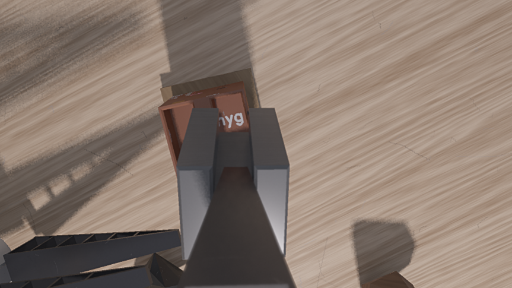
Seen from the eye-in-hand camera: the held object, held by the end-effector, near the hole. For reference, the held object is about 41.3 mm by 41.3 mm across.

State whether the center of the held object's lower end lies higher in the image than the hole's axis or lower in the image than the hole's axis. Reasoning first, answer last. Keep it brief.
Tip at (234, 144), hole at (210, 139)
Gap along the axis ≈ 25.1 mm
Pushed straight in, it lands at (234, 134)
Its miss has a component of 4.8 px up in the image
Scale that way ≈ 1.69 px/mm
Offset = 4.8 / 1.69 = 2.8 mm
Final answer: higher
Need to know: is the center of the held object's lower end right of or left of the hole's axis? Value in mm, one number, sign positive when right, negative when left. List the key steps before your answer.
Tip at (234, 144), hole at (210, 139)
Gap along the axis ≈ 25.1 mm
Pushed straight in, it lands at (234, 134)
Its miss has a component of 23.9 px right
Scale that way ≈ 1.73 px/mm
Offset = 23.9 / 1.73 = 13.8 mm
Final answer: 13.8
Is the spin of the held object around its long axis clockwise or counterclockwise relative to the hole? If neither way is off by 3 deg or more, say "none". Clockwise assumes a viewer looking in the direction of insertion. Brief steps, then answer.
Across its tip, its midline runs from (196, 144) to (271, 144)
Matched to the hole, that would run from (197, 152) to (270, 137)
So it's rolled about 13° clockwise
Final answer: clockwise
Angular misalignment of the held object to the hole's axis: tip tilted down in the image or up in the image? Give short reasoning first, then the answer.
Tip at (234, 144)
20 mm back along its center line: (234, 161)
If it were straight, that would be at (233, 154)
The difference has a component of 7.4 px down in the image
At about 2.02 px/mm, that's 7.4 / 2.02 = 3.7 mm
Its back end leans asin(3.7 / 20) = 11° that way, so its tip points up in the image
Final answer: up
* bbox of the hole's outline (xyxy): [164, 95, 255, 182]
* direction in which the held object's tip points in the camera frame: [-0.05, -0.38, 0.92]
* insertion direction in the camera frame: [-0.04, -0.21, 0.98]
